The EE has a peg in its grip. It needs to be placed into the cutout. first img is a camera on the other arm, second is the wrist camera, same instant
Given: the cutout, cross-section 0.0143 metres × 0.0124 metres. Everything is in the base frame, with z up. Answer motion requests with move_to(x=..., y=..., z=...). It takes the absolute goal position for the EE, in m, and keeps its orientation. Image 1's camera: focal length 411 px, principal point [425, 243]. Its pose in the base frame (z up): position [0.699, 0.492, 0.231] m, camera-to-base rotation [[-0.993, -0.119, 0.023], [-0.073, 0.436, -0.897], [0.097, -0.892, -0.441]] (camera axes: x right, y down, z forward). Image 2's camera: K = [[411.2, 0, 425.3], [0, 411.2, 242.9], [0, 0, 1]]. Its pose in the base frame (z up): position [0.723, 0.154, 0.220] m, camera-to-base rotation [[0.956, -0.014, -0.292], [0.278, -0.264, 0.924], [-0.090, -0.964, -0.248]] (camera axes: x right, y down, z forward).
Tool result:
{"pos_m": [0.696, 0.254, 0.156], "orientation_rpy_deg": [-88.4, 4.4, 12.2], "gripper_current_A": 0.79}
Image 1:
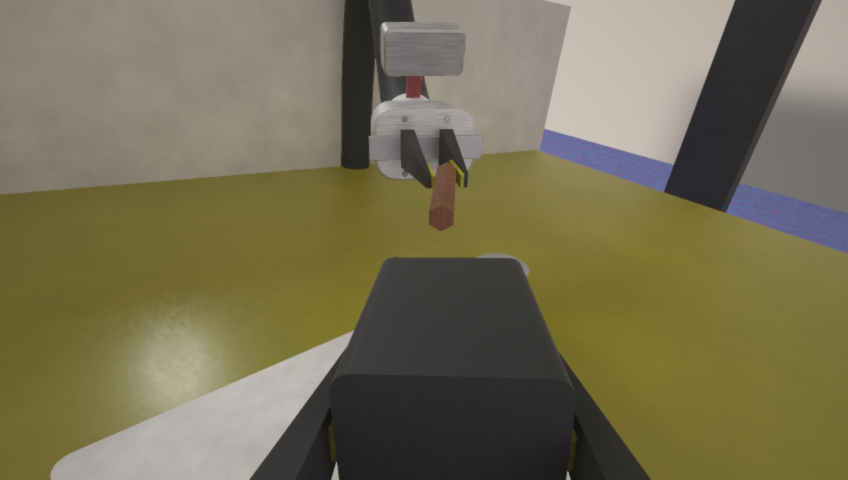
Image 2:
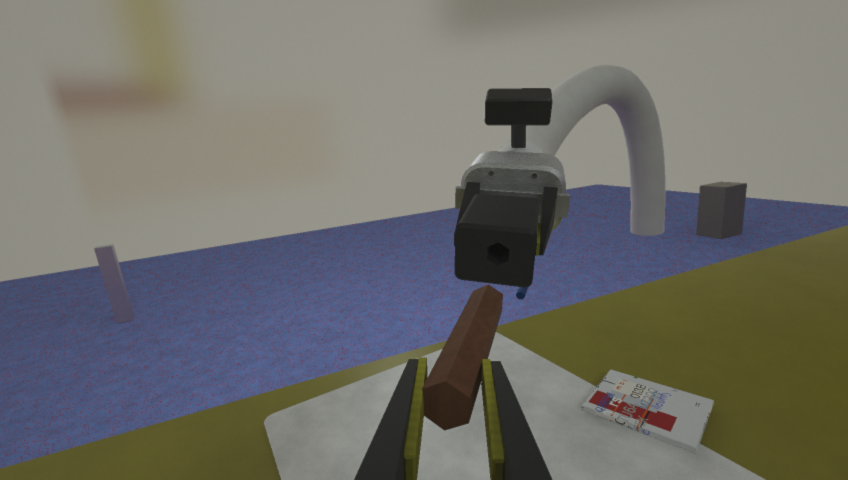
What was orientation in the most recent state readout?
[-88.4, 4.4, 12.2]
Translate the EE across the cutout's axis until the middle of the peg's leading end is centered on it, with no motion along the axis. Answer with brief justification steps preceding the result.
Now at [0.696, 0.254, 0.156]
Move by [-0.004, 0.001, -0.009]
x: 0.696 - 0.004 = 0.692
y: 0.254 + 0.001 = 0.255
z: 0.156 - 0.009 = 0.147
Final answer: move_to(x=0.692, y=0.255, z=0.147)
